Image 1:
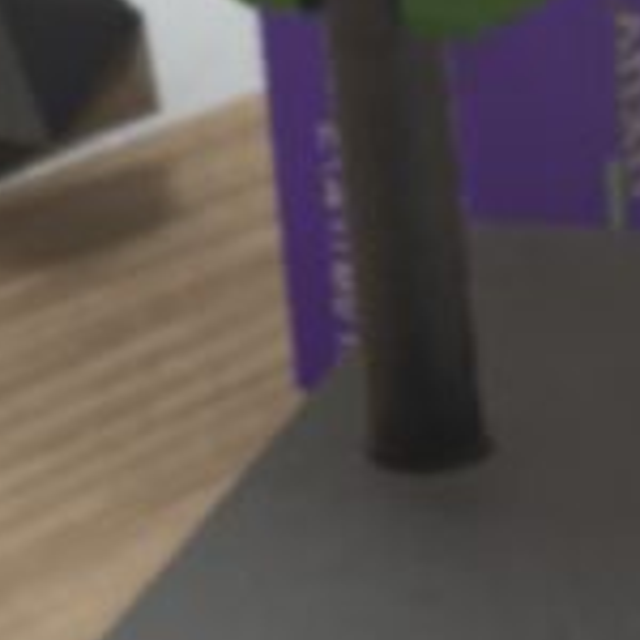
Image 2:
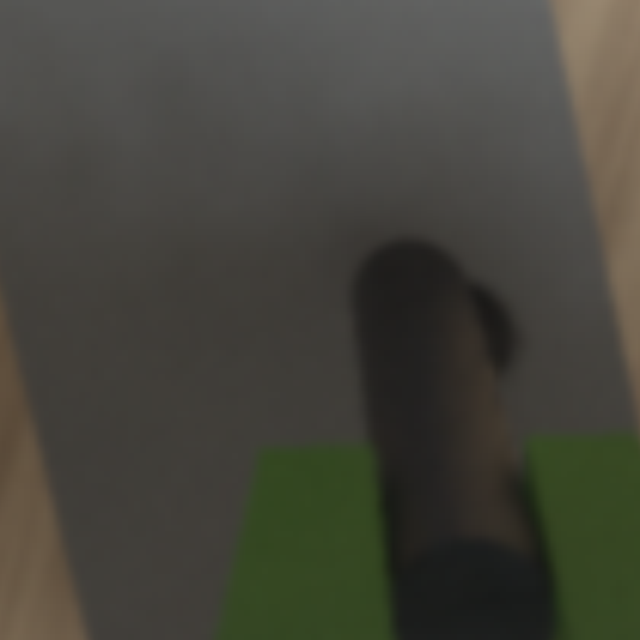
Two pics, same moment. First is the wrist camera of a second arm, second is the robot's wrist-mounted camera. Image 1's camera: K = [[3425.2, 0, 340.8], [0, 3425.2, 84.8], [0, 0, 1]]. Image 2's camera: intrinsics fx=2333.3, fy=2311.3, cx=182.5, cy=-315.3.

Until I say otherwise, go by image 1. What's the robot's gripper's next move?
Tilt the gripped part's tail end 4° further from the camera, pivoting on its leading end. Move the gripped part 7 mm further from the camera. Then guide it straight in.
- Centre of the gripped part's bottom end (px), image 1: (425, 430)
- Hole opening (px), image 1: (431, 441)
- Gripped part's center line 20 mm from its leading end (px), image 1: (401, 198)
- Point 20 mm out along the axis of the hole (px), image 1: (410, 208)
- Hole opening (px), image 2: (450, 344)
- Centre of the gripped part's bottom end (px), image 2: (410, 297)
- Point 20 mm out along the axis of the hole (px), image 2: (483, 468)
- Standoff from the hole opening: 4 mm
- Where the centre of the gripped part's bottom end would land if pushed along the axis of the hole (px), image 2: (405, 274)
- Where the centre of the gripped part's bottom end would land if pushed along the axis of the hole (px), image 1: (430, 479)
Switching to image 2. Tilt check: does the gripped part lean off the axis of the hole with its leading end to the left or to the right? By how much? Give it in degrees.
Right, 1°
